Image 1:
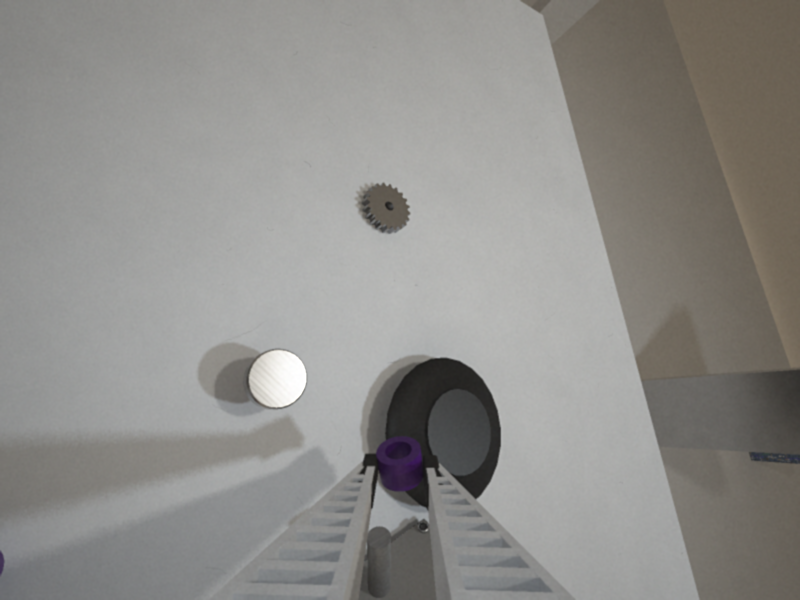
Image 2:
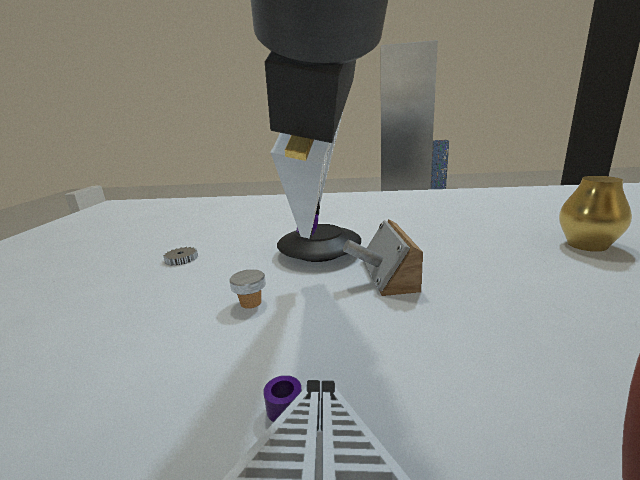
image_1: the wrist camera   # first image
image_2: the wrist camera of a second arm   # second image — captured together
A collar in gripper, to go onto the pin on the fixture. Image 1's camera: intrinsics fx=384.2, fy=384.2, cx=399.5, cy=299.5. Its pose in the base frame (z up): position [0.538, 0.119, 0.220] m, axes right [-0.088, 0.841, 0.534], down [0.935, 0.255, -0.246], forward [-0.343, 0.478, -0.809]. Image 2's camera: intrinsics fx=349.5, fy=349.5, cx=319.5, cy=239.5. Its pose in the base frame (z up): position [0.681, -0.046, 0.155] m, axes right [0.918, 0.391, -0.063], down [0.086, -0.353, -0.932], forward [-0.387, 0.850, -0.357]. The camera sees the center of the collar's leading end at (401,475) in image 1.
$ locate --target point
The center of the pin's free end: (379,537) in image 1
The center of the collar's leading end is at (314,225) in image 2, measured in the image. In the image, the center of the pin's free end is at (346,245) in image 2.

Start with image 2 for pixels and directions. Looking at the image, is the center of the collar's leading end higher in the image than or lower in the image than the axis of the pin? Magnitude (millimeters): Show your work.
Leading end at (314,225), pin at (346,245)
Gap along the axis ≈ 31.2 mm
Pushed straight on, it lands at (344,239)
Its miss has a component of 4.3 px toward the top of the picture
Scale that way ≈ 1.1 px/mm
Offset = 4.3 / 1.1 = 3.9 mm
Final answer: Higher, 3.9 mm
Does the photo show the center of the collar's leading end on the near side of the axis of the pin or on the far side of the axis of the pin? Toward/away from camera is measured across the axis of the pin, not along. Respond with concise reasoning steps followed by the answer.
Image 2: leading end at (314,225), pin at (346,245)
Image 1: leading end at (401,475), pin at (379,537)
Let g be the gap along the axis, d the offset away from image 2's camera, and s the offset downward in image 2
s ≈ -3.9 mm
In image 2 it looks 33.4 mm out along the axis: 0.95 g + 0.31 d = 33.4
In image 1 it looks 10.8 mm across the axis (right is positive): 0.64 d - 0.77 s = 10.8
Solving: g = 31.2 mm, d = 12.2 mm
Final answer: Far side
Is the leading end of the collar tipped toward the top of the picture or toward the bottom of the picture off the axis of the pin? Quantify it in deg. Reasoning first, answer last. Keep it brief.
Leading end at (314,225)
10 mm back along its center line: (304,222)
If it were straight, that would be at (305,220)
The difference has a component of 1.8 px toward the bottom of the picture
At about 1.11 px/mm, that's 1.8 / 1.11 = 1.6 mm
Its tail end leans asin(1.6 / 10) = 9° that way, so its leading end points toward the top of the picture
Final answer: Up, 9°
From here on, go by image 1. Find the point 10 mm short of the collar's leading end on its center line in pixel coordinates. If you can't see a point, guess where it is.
(399,457)
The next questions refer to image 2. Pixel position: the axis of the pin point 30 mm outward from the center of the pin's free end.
(316,231)
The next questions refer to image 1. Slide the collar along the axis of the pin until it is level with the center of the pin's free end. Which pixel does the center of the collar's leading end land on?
(400,523)
